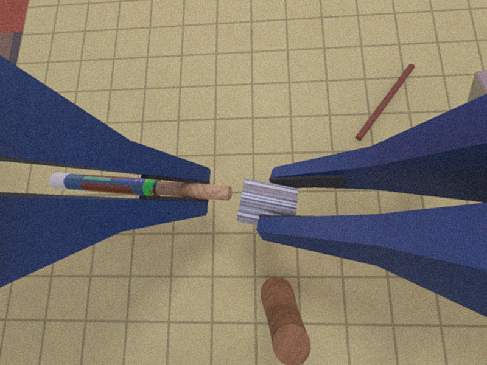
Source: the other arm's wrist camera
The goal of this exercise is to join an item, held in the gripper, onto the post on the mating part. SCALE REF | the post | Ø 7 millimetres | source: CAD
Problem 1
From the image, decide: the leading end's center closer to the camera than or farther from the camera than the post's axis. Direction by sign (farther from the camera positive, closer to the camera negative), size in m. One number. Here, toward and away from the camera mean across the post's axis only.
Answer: 0.0022

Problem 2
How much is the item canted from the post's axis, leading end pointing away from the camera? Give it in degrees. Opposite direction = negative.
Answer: -13.7

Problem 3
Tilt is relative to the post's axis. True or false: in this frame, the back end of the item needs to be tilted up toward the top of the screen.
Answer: True
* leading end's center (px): (241, 199)
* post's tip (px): (230, 193)
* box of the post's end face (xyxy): [227, 186, 232, 199]
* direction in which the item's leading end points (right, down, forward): [-0.98, -0.19, 0.06]
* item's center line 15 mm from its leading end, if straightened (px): (274, 202)
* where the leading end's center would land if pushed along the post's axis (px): (231, 199)
